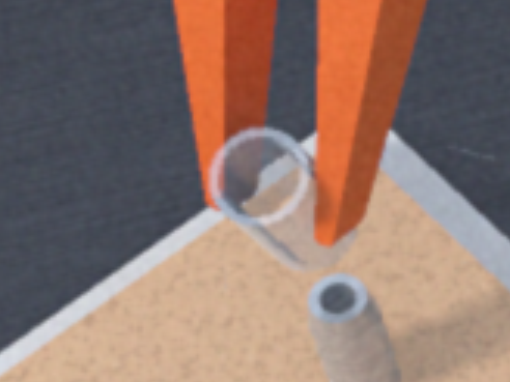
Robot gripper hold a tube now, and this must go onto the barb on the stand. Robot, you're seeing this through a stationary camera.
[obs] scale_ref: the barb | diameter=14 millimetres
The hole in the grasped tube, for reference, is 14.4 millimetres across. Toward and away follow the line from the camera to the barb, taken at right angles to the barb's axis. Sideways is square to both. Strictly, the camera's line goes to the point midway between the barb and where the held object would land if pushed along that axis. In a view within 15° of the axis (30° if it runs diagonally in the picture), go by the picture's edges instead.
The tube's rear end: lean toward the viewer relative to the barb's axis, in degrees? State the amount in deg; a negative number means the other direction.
13

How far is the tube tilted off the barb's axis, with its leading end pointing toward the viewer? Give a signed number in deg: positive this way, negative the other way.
-13

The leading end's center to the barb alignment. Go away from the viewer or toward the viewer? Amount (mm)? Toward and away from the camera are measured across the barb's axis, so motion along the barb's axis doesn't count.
4 mm toward

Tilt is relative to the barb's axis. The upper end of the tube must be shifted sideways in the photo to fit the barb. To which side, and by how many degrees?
Right, 12°
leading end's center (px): (311, 225)
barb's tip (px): (337, 298)
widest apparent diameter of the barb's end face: 59 px
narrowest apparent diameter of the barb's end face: 48 px
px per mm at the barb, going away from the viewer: 4.5
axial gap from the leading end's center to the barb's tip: 18 mm
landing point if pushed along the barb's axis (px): (331, 282)
